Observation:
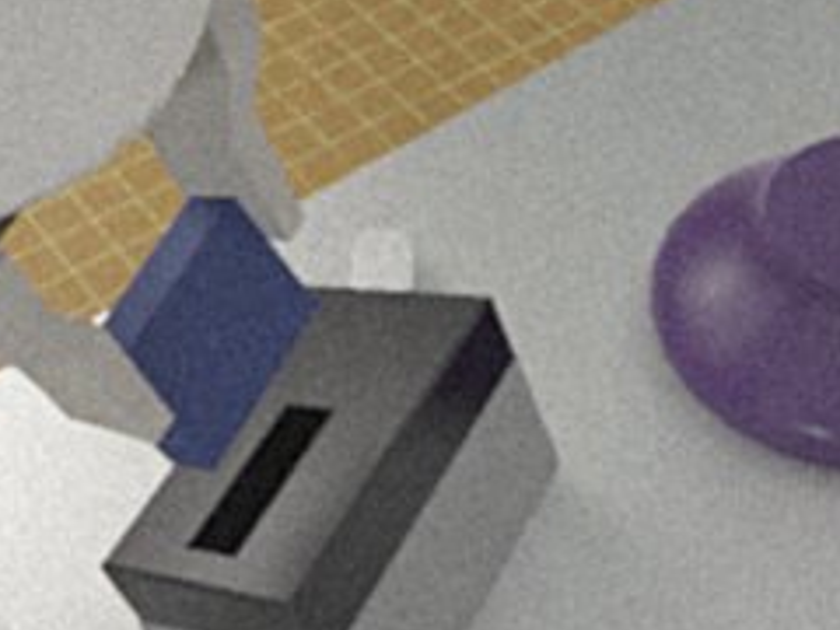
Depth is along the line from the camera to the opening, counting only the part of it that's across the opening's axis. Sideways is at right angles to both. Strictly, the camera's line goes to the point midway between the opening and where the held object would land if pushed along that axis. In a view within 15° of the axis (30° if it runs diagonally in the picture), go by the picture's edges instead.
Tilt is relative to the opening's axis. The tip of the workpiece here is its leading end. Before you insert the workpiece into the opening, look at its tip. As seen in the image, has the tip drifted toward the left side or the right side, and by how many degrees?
The right side, 9 degrees
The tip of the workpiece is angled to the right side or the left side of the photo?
It is angled to the right side.
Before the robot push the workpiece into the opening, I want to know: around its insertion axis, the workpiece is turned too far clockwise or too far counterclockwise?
Too far clockwise
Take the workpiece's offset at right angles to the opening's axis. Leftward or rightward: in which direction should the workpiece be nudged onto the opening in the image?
Leftward
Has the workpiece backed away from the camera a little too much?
No
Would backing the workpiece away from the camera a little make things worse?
No
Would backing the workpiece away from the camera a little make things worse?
No
